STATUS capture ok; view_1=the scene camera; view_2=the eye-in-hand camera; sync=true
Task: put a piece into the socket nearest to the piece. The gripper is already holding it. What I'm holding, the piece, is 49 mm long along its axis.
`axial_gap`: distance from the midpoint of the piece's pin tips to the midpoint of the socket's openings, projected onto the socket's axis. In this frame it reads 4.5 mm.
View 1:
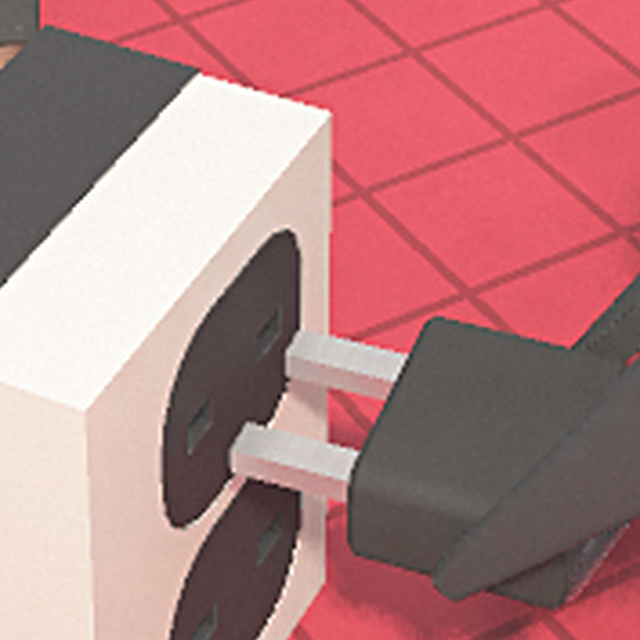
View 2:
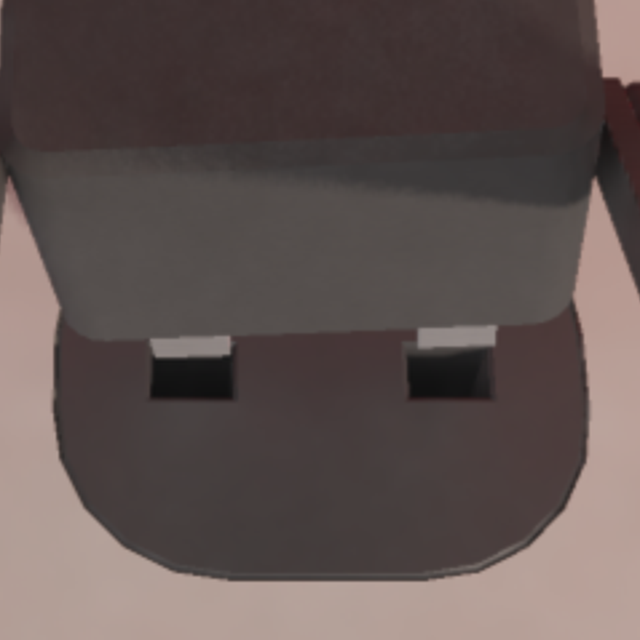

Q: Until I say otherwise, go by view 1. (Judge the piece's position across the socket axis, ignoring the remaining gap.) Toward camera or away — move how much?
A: 1.3 mm toward the camera.

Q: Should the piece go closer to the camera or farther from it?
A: Closer

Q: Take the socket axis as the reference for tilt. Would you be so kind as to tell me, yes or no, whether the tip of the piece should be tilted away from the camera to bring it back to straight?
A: Yes

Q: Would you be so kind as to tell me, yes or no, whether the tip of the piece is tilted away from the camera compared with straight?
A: No

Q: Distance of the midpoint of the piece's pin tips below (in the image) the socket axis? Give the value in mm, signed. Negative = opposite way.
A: +1.4

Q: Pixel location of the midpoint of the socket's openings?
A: [236, 377]

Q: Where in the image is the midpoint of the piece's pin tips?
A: [263, 397]

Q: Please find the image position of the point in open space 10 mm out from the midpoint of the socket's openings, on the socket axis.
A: [298, 399]

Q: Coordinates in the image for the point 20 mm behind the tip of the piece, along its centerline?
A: [395, 431]

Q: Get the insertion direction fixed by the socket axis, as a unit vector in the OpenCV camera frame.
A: [-0.87, -0.22, 0.44]

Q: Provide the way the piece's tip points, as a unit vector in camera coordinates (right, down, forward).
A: [-0.92, -0.17, 0.35]

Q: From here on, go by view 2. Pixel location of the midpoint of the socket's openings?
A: [320, 371]

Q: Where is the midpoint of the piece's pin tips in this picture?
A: [323, 331]

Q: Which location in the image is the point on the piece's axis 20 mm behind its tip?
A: [313, 233]

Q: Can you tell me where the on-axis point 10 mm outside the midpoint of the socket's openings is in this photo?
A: [328, 327]

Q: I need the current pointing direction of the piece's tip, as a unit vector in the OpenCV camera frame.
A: [0.10, 0.45, 0.89]

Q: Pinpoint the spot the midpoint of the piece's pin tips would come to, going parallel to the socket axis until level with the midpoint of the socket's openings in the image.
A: [319, 350]

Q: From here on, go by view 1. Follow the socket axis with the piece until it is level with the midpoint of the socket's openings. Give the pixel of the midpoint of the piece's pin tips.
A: [236, 388]
